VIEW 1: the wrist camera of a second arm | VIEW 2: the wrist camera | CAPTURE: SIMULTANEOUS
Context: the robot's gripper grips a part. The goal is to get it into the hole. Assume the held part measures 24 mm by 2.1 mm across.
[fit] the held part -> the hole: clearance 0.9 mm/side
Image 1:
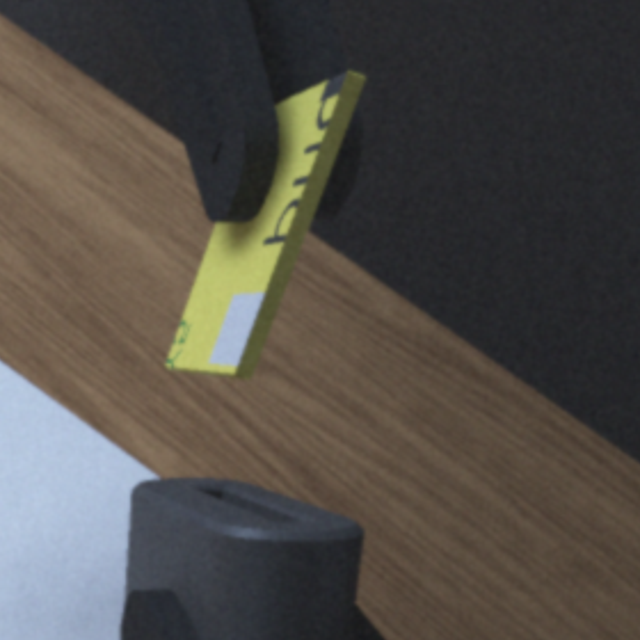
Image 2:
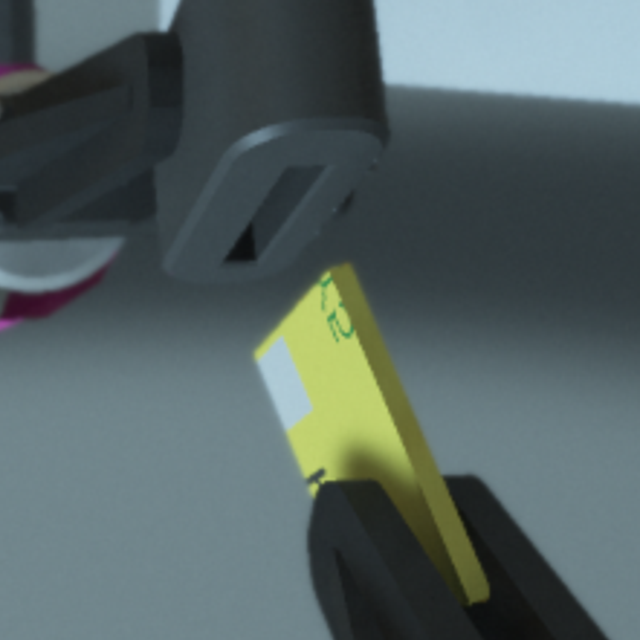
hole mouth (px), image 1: (247, 501)
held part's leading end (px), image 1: (204, 373)
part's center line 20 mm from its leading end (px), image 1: (265, 204)
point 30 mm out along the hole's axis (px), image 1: (274, 226)
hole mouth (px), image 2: (271, 221)
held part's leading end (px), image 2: (297, 311)
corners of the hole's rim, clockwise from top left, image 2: (290, 168), (329, 167), (256, 265), (223, 266)
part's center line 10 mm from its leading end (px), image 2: (336, 404)
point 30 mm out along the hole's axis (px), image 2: (299, 493)
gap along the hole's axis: 14.1 mm
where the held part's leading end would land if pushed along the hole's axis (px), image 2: (283, 175)
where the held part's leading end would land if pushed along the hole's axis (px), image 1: (194, 488)
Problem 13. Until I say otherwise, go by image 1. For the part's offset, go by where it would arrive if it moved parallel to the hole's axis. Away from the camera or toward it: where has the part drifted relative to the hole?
Away from it
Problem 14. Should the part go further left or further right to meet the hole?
right
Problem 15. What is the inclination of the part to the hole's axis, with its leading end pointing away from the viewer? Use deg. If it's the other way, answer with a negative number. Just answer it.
-6
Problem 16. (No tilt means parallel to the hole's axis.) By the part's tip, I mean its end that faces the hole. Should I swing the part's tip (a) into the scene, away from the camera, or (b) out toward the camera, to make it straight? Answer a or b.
a
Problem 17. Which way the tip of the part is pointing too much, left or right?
It points too much to the left.
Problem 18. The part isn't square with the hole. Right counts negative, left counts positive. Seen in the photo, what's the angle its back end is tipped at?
-16°
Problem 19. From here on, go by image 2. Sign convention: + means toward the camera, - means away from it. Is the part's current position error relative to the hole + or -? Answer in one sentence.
The error is +.
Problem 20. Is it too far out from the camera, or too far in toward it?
Too far in toward the camera, 11.5 mm.
